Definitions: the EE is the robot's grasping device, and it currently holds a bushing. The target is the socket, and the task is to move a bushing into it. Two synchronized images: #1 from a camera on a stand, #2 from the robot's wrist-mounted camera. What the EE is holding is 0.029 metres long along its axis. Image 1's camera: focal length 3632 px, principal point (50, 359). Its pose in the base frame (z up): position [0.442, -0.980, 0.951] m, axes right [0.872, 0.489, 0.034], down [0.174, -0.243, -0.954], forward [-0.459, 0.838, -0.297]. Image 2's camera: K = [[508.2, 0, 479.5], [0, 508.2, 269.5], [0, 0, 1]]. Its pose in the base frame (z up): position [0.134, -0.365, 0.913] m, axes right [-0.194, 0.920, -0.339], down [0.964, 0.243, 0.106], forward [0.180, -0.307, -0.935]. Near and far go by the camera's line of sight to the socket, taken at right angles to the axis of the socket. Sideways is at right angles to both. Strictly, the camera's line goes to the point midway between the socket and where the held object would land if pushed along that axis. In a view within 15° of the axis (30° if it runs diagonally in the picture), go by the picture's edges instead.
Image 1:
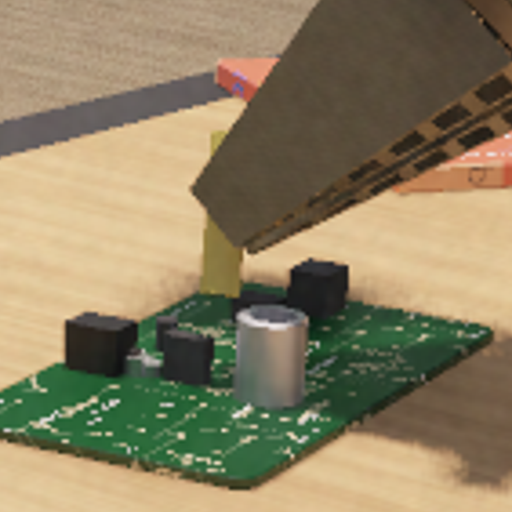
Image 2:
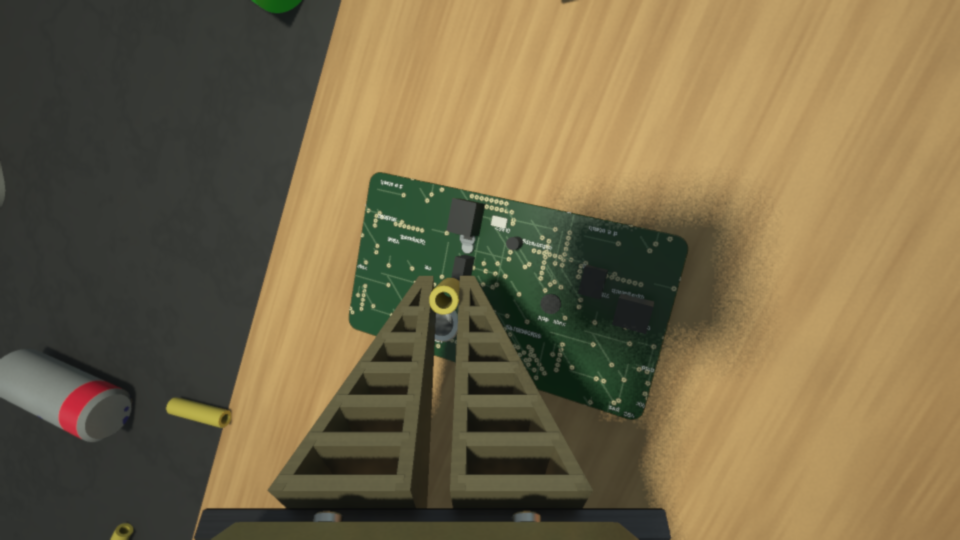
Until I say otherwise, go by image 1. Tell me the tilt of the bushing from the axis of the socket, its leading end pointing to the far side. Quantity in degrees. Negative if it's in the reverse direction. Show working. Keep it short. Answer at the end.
If it were straight, the bushing would be seen about 74° from end-on
It's seen about 94° from end-on
Its tail end leans 94 - 74 = 20° to the far side, so its leading end points to the near side
Answer: -20
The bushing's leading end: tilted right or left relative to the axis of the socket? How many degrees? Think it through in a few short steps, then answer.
Leading end at (219, 295)
10 mm back along its center line: (223, 239)
If it were straight, that would be at (222, 241)
The difference has a component of 1.2 px right
At about 5.62 px/mm, that's 1.2 / 5.62 = 0.2 mm
Its tail end leans asin(0.2 / 10) = 1° that way, so its leading end points left
Answer: 1 degree left
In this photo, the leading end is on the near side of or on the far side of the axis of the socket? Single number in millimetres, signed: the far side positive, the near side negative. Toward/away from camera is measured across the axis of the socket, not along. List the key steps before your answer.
Image 1: leading end at (219, 295), socket at (273, 315)
Image 2: leading end at (450, 289), socket at (440, 322)
Let g be the gap along the axis, d the offset away from image 1's camera, and s the offset to the right in image 1
s ≈ -9.6 mm
In image 1 it looks 3.1 mm out along the axis: 0.96 g + 0.28 d = 3.1
In image 2 it looks -7.1 mm out along the axis: 0.46 g - 0.86 d + 0.22 s = -7.1
Solving: g = 1.3 mm, d = 6.5 mm
Answer: 6.5
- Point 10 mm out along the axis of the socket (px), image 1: (276, 261)
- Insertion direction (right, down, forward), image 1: [-0.03, 0.95, 0.30]
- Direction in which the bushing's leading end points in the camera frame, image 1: [-0.08, 1.00, -0.05]
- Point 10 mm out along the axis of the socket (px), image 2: (426, 329)
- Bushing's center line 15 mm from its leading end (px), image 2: (447, 294)
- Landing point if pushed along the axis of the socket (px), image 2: (452, 288)
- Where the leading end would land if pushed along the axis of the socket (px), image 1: (219, 302)
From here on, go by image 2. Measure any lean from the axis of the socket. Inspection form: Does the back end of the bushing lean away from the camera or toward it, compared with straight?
The back end leans 19° toward the camera.
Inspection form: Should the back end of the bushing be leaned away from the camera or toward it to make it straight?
The back end should be leaned 19° away from the camera.
